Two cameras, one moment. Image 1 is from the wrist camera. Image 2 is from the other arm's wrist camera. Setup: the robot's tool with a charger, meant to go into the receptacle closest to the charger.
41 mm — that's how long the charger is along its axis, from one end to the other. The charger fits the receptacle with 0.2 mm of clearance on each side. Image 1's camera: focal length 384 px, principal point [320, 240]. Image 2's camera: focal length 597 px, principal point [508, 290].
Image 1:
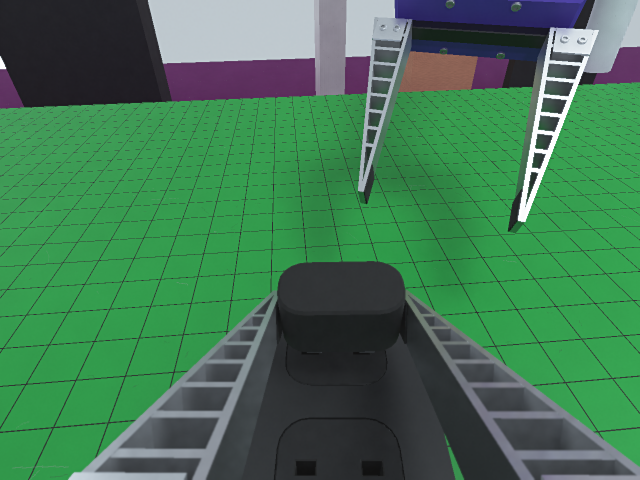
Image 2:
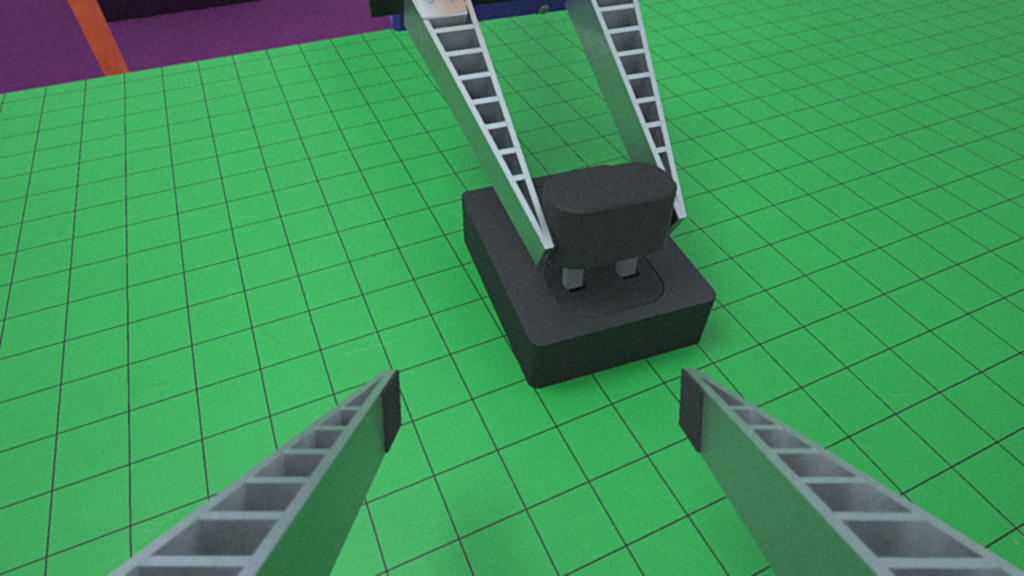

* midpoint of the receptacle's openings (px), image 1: [335, 349]
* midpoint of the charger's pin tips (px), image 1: [340, 349]
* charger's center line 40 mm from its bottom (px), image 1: [340, 286]
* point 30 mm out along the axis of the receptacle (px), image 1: [336, 299]
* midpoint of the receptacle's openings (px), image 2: [603, 279]
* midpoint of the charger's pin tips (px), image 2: [598, 279]
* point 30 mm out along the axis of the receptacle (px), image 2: [614, 216]
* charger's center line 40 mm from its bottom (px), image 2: [610, 186]
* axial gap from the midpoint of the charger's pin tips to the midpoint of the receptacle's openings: 0.5 mm
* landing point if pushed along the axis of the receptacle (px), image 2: [598, 280]
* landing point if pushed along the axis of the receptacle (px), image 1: [340, 349]
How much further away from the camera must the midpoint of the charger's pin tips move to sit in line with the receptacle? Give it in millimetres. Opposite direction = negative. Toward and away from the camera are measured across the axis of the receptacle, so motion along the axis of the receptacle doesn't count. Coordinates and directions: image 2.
+0.8
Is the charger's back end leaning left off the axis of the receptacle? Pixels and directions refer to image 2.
yes
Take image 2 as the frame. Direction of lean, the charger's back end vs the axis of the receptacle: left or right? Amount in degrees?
left, 2°
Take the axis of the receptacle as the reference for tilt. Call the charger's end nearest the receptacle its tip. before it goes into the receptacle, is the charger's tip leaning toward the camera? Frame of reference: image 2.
yes
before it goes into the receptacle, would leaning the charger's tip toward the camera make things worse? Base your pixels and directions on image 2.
yes
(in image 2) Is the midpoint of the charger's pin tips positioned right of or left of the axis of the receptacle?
left
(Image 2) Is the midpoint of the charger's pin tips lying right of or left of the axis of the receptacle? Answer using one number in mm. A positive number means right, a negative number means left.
-1.8
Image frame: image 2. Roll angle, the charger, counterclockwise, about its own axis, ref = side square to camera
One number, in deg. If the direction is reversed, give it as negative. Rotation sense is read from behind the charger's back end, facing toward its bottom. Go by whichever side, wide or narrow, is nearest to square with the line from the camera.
+30
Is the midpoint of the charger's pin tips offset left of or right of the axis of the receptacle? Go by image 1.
right
